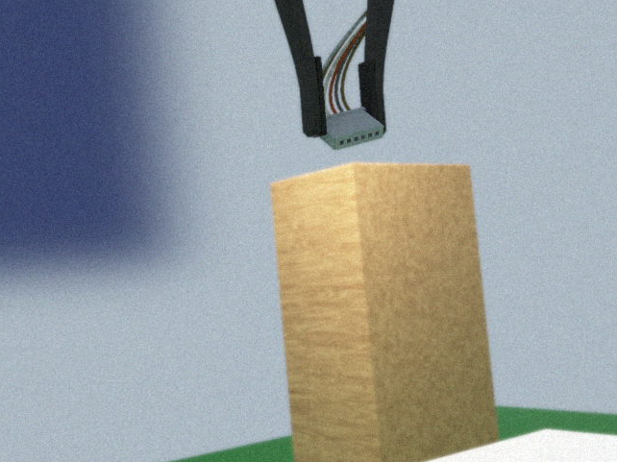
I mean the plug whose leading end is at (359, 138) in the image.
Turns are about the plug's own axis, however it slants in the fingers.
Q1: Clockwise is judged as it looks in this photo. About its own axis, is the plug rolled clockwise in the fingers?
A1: no
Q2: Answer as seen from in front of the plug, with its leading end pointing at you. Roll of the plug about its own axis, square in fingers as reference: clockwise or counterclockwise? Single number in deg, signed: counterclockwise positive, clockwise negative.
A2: 15.2
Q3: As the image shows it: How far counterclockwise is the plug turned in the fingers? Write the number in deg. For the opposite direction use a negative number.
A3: 15.2
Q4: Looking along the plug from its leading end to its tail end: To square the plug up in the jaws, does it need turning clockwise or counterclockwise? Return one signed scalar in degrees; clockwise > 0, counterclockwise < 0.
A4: 15.2
